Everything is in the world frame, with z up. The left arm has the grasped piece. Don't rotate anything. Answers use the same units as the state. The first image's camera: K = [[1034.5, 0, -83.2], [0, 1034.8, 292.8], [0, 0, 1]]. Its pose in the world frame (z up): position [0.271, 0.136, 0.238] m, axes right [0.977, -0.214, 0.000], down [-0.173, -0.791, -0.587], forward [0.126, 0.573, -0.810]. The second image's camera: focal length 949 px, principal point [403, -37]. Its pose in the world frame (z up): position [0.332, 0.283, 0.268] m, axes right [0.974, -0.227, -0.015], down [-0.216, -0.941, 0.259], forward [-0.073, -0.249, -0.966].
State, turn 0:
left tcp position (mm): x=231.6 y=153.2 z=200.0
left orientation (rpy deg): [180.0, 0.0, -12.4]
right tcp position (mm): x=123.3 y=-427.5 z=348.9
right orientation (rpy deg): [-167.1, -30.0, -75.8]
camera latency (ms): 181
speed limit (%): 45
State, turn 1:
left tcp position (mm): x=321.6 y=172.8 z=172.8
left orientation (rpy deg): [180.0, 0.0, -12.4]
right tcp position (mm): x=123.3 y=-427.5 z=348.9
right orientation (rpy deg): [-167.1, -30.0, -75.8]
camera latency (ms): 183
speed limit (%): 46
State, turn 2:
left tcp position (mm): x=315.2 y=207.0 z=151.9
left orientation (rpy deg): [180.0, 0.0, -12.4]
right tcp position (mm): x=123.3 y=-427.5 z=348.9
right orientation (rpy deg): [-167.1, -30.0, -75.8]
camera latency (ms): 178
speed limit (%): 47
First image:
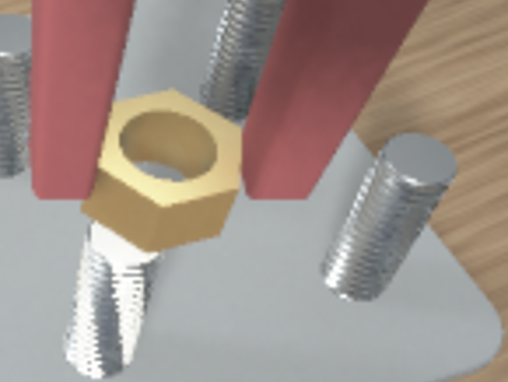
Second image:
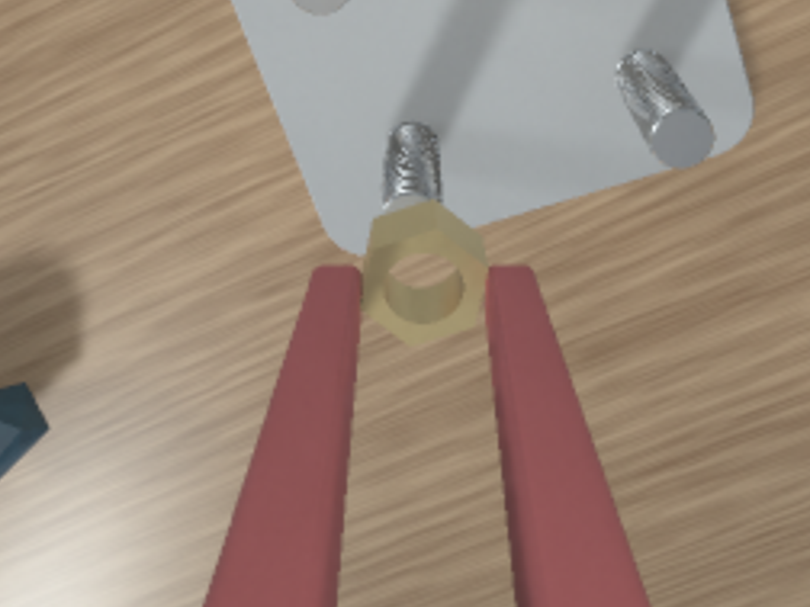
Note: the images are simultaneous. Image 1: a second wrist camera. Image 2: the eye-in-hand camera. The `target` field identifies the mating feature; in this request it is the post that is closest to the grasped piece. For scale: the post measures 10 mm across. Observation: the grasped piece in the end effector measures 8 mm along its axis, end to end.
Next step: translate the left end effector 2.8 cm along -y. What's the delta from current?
x=0.0 y=-28.0 z=0.0

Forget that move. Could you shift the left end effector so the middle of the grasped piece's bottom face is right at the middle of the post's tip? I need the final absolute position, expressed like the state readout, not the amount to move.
x=313.8 y=207.9 z=143.8
